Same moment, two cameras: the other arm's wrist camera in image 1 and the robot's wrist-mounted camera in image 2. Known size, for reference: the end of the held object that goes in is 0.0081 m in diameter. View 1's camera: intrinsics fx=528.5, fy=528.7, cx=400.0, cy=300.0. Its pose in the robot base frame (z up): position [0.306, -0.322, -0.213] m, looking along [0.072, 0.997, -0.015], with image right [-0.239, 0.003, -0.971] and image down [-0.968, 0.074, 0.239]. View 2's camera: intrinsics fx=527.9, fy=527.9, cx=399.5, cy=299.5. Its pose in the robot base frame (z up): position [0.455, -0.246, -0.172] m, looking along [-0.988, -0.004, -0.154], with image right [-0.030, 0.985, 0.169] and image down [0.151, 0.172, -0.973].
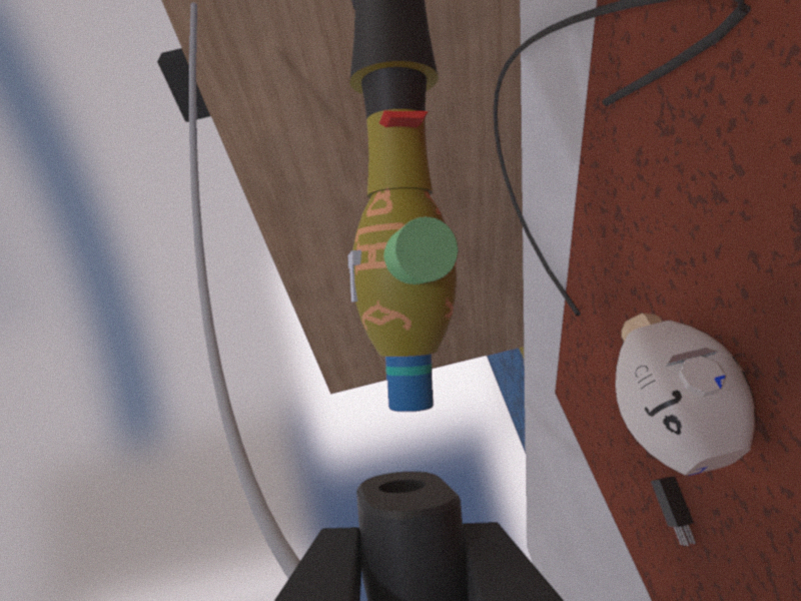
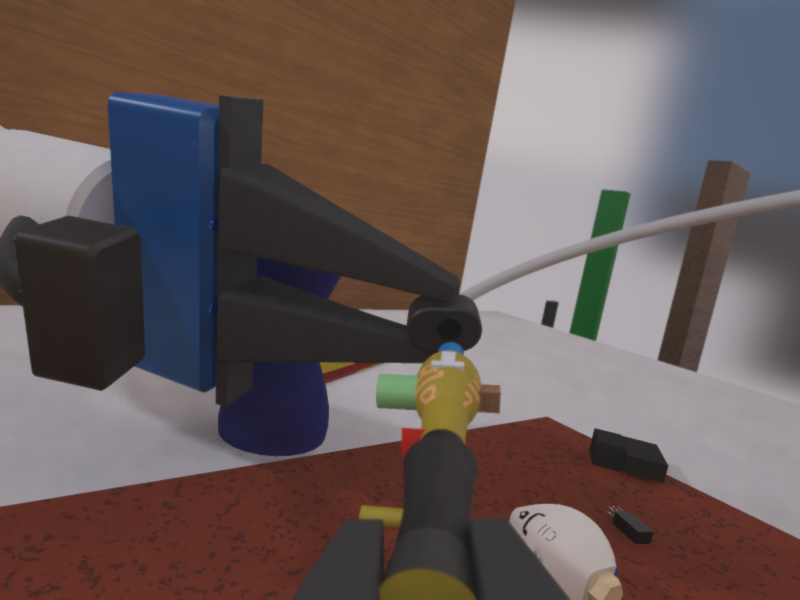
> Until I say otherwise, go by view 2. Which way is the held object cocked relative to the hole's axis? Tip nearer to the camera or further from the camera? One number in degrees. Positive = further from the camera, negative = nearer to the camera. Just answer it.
-0.3

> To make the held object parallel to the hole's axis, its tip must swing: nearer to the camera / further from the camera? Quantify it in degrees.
Further, 0.3°

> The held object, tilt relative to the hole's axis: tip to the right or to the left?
Right

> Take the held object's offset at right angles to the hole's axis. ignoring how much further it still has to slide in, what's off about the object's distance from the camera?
it's too far
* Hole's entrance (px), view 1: [402, 485]
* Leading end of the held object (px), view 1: [411, 407]
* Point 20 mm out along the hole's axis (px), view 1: [393, 370]
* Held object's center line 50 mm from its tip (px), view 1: [396, 124]
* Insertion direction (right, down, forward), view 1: [0.08, 0.99, -0.07]
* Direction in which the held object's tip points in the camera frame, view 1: [0.05, 1.00, 0.00]
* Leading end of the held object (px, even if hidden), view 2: [451, 353]
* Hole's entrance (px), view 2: [449, 330]
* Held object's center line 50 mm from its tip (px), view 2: [442, 446]
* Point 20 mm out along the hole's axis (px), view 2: [451, 354]
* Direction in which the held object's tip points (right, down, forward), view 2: [0.13, -0.32, 0.94]
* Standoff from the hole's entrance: 13.1 mm
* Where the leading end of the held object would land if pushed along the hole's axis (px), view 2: [449, 337]
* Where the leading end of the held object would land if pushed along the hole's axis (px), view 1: [417, 483]

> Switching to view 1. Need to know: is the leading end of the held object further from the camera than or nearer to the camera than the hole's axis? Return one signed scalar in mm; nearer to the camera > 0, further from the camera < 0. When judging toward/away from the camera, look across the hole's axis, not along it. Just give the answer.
-0.6
